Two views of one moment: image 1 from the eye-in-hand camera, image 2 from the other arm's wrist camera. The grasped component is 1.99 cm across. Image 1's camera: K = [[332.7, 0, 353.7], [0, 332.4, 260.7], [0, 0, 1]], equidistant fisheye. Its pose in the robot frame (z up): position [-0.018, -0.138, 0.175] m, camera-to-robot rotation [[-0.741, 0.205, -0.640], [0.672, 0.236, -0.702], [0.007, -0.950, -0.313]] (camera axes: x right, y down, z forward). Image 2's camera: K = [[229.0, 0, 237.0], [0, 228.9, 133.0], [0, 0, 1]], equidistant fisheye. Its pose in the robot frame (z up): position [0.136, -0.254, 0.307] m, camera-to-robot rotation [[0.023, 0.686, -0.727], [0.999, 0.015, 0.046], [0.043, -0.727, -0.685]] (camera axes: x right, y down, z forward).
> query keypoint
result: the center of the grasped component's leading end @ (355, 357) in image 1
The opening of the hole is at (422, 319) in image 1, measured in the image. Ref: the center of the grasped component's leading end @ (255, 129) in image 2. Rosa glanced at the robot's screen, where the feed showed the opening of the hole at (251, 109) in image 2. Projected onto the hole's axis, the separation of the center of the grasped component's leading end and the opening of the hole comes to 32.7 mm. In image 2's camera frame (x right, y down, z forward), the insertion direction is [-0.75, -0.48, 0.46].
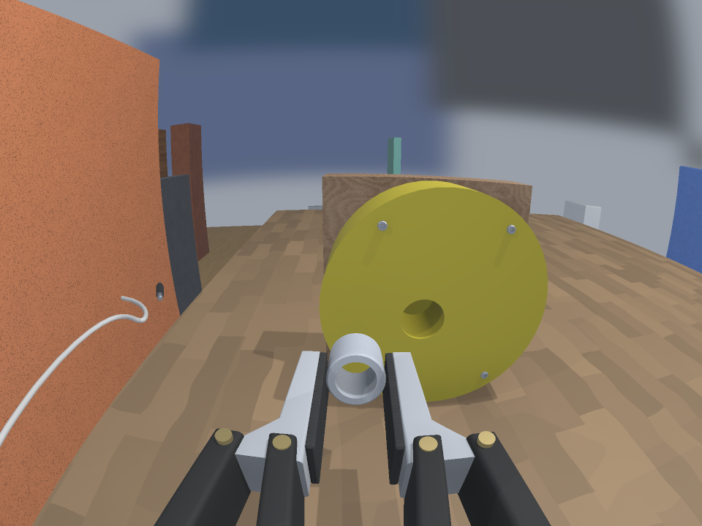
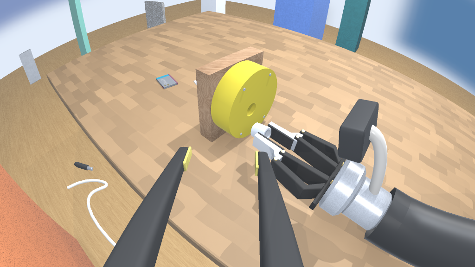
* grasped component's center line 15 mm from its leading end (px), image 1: (355, 374)
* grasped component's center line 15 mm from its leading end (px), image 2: (264, 133)
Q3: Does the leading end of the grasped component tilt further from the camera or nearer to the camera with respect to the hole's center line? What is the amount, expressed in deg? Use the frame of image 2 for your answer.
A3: further, 7°
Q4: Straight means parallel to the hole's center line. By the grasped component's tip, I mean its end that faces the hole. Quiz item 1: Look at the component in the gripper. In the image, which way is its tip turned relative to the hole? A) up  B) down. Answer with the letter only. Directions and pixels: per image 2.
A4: B
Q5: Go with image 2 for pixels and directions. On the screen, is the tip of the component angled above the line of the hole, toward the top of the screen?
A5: No
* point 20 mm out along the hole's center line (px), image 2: (261, 115)
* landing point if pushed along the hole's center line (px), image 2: (237, 118)
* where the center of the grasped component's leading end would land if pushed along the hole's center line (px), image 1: (356, 317)
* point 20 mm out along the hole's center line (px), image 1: (430, 341)
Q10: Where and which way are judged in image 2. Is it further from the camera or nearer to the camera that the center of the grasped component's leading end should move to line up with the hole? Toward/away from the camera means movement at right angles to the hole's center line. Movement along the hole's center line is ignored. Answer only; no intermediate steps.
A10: further
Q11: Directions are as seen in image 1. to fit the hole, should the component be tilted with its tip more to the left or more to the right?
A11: right
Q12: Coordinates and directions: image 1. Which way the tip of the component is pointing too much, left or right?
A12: It points too much to the left.
